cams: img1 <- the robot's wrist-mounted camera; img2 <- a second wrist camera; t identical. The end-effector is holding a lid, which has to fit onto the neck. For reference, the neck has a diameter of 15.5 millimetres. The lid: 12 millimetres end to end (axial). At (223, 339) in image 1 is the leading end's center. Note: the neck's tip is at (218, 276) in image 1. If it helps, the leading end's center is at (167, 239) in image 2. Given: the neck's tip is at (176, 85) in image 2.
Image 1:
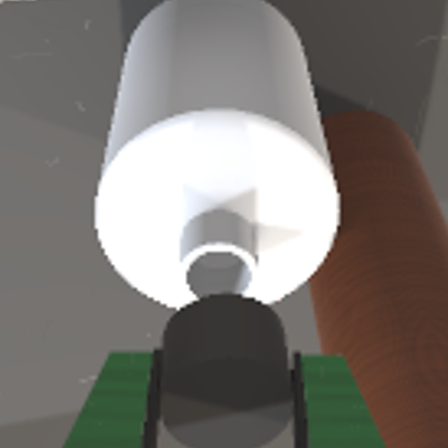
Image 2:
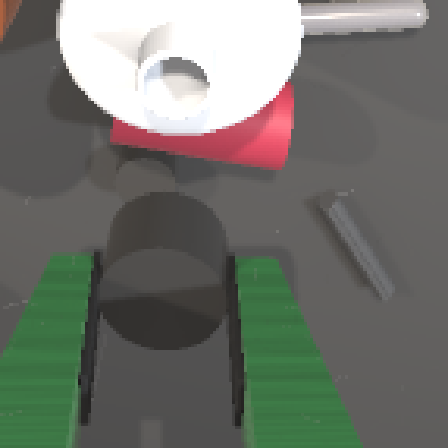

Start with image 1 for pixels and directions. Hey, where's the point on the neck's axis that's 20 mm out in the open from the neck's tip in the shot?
(220, 358)

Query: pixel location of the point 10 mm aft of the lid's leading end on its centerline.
(226, 393)

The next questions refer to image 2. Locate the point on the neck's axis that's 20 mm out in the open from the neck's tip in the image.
(172, 156)

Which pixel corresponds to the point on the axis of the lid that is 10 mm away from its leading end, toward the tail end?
(163, 288)

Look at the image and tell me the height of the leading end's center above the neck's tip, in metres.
0.0270

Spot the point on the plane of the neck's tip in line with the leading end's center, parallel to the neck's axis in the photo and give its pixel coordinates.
(173, 132)

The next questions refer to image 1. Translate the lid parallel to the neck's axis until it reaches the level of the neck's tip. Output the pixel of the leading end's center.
(221, 230)

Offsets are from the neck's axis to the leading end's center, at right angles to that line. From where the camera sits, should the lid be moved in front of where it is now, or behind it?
behind

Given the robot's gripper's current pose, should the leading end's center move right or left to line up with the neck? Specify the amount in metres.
0.0006 m left

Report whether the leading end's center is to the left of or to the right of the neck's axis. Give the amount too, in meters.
0.0006 m right

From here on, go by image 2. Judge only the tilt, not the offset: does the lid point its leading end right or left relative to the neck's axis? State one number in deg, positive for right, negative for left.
1

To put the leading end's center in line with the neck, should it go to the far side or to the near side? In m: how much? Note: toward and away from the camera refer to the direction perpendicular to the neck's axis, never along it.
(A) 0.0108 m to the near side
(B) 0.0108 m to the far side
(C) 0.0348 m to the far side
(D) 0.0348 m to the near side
A

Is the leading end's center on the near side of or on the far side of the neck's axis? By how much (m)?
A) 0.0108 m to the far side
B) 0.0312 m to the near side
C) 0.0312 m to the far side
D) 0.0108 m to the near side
A
